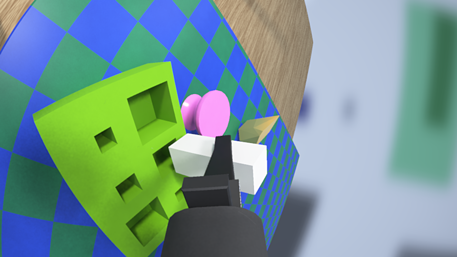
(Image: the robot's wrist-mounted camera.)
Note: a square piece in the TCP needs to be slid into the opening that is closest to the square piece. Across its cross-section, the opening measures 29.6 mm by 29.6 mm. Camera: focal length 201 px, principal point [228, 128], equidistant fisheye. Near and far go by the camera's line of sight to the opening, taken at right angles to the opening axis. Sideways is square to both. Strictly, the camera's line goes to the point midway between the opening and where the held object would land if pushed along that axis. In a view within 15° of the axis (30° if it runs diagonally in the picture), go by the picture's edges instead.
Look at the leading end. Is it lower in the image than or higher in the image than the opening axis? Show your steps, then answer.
Leading end at [181, 152], opening at [168, 158]
Gap along the axis ≈ 12.2 mm
Pushed straight in, it lands at [172, 149]
Its miss has a component of 10.1 px toward the top of the picture
Scale that way ≈ 1.06 px/mm
Offset = 10.1 / 1.06 = 9.5 mm
=> higher
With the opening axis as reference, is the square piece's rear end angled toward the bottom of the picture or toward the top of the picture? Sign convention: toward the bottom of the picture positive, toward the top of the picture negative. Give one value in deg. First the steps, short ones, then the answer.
Leading end at [181, 152]
50 mm back along its center line: [230, 163]
If it were straight, that would be at [227, 168]
The difference has a component of 5.5 px toward the top of the picture
At about 1.29 px/mm, that's 5.5 / 1.29 = 4.3 mm
Its rear end leans asin(4.3 / 50) = 5° that way, so its leading end points toward the bottom of the picture
=> -5
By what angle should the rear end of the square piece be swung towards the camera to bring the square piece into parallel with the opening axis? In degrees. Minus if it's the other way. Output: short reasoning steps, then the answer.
Leading end at [181, 152]
50 mm back along its center line: [230, 163]
If it were straight, that would be at [227, 168]
The difference has a component of 0.9 px further from the camera
At about 0.62 px/mm, that's 0.9 / 0.62 = 1.5 mm
Its rear end leans asin(1.5 / 50) = 2° that way, so its leading end points nearer to the camera
=> 2
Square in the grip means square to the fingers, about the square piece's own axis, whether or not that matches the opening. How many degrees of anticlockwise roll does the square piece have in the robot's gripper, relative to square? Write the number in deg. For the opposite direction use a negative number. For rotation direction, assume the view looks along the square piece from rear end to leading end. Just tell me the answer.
-3
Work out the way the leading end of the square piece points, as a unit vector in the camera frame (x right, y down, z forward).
[-0.87, -0.11, 0.47]
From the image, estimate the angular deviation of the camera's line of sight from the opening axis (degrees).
45
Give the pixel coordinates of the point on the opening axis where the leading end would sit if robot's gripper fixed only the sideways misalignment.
[177, 162]
